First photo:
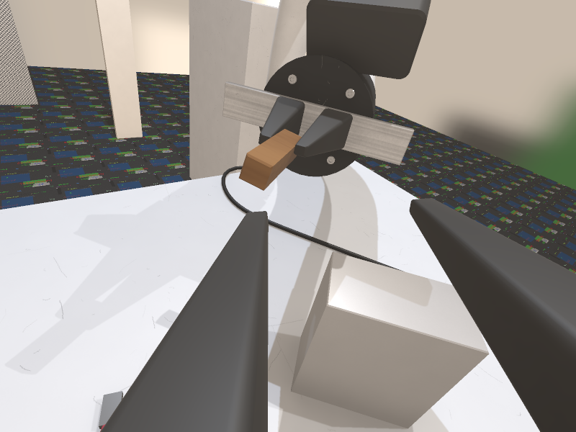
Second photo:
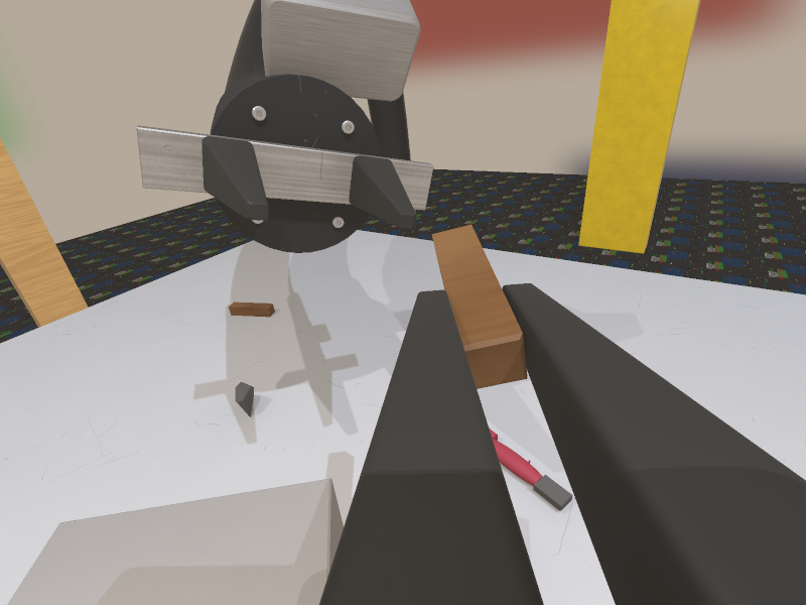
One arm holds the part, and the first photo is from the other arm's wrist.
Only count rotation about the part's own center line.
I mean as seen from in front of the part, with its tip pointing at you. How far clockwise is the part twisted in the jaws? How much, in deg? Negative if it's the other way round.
10.4
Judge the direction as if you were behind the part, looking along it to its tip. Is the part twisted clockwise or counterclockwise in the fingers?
Counterclockwise
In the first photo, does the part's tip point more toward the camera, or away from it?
Toward
